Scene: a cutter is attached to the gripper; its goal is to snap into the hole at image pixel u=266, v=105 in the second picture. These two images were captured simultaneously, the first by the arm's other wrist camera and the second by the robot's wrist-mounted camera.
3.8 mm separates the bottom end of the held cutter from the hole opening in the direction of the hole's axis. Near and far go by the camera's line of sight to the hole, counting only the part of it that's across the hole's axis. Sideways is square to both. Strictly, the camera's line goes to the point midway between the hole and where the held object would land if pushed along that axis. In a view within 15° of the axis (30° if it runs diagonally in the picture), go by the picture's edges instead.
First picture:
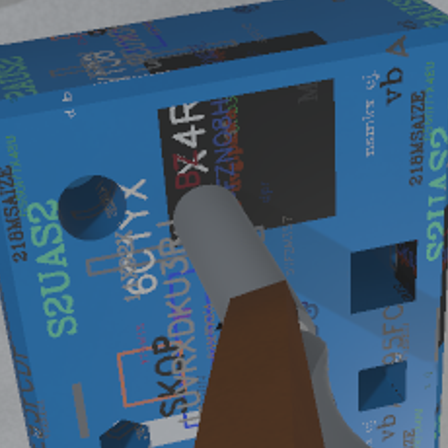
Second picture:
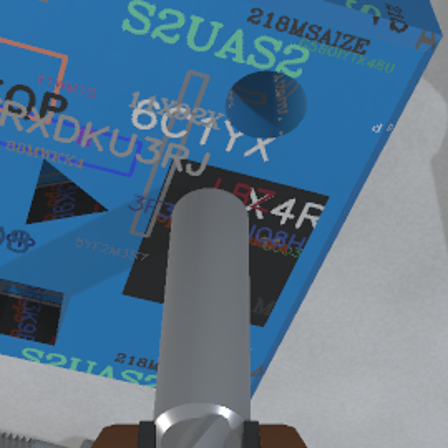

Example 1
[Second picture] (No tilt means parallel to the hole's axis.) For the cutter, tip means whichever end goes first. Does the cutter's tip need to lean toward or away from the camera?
It needs to lean toward the camera.
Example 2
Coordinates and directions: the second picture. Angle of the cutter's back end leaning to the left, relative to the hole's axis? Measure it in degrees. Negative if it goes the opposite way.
1
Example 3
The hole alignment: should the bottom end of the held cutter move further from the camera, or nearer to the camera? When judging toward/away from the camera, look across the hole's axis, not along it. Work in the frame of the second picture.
nearer
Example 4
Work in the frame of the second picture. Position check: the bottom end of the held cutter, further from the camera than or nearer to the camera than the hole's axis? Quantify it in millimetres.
13 mm further
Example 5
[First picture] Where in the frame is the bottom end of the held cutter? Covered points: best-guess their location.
(204, 213)
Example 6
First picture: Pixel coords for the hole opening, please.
(92, 208)
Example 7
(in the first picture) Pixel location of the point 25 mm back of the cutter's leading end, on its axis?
(255, 303)
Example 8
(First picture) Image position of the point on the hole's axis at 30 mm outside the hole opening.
(139, 311)
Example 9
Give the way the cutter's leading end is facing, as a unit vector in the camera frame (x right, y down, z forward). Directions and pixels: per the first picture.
[-0.22, -0.55, 0.80]
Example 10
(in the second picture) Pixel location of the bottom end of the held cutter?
(210, 214)
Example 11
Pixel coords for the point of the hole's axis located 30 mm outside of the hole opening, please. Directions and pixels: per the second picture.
(279, 285)
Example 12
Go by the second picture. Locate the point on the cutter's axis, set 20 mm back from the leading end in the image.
(205, 332)
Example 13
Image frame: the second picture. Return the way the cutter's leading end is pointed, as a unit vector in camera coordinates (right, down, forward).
[0.04, -0.55, 0.83]
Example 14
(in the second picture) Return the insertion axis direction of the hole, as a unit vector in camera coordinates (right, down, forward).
[0.01, -0.58, 0.82]
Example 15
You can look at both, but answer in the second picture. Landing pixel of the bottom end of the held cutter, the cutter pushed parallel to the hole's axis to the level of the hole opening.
(210, 194)
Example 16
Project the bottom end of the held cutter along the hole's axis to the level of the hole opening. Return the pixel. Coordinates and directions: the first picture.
(197, 202)
